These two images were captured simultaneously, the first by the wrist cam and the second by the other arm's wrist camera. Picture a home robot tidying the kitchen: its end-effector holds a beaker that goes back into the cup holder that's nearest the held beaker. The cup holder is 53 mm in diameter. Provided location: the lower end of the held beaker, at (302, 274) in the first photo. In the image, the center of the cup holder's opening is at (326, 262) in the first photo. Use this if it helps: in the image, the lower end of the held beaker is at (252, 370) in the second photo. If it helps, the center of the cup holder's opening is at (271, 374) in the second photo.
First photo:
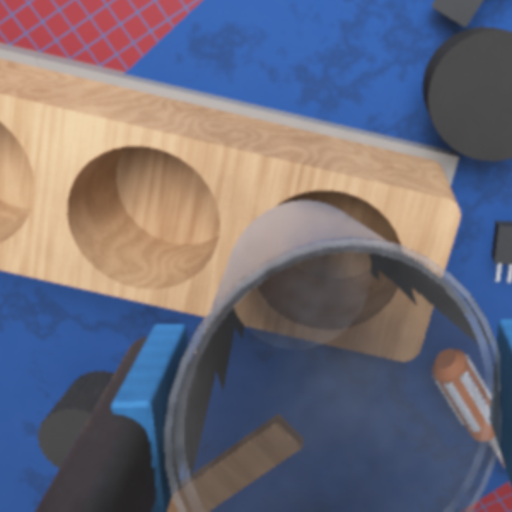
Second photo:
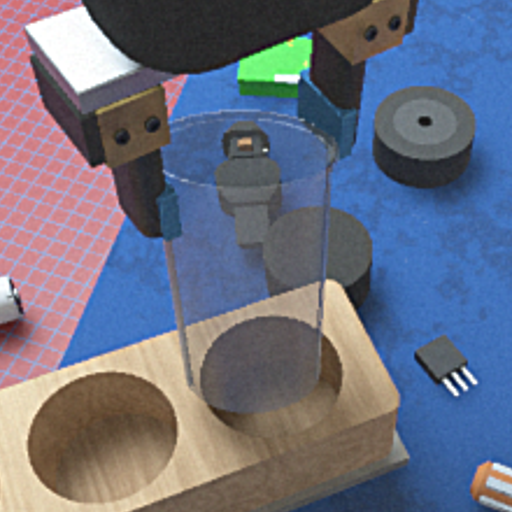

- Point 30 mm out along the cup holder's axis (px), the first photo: (315, 319)
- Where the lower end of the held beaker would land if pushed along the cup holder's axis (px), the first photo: (306, 260)
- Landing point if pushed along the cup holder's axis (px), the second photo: (254, 383)
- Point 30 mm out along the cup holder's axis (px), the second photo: (265, 327)
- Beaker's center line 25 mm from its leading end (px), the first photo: (310, 300)
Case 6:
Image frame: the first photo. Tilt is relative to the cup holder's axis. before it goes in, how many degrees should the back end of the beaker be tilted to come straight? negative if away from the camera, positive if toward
-19°
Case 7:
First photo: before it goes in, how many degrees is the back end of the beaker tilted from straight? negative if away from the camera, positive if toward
+19°
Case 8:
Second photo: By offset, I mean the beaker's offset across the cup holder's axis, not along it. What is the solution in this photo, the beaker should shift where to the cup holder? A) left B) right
B
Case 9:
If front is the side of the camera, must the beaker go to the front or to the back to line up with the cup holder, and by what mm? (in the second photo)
To the back, 3 mm.
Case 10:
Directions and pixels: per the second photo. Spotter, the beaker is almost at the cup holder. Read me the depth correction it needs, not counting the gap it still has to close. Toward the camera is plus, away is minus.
-3 mm
